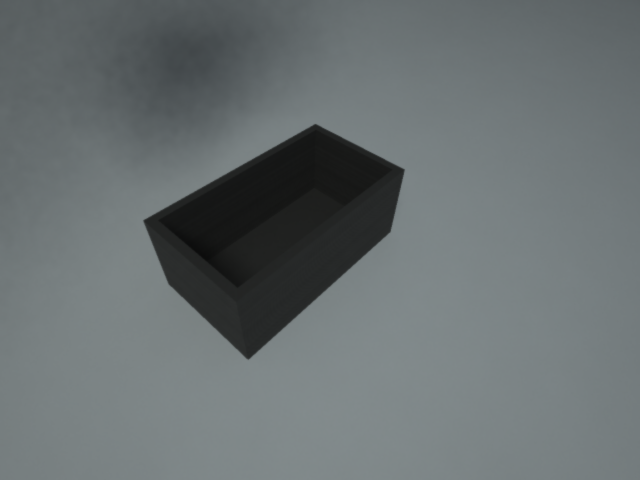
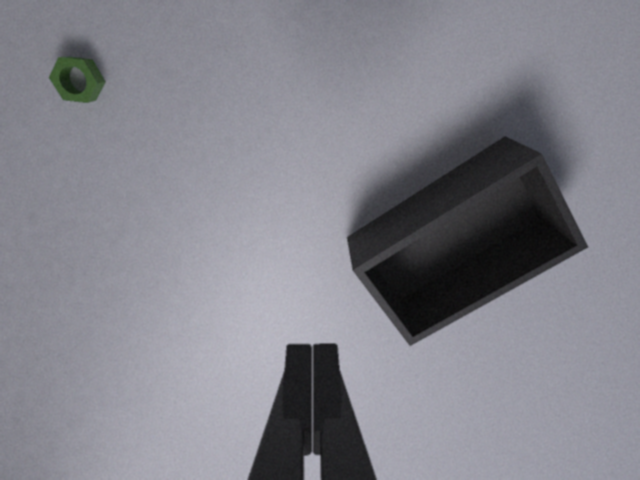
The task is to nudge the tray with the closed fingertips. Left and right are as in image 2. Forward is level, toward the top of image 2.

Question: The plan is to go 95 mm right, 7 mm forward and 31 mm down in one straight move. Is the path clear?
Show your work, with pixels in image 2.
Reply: Path of the gripper's tip: (312, 354) to (564, 283)
Height above the table: 118 mm to 87 mm
Nothing is in the way.
Answer: Yes
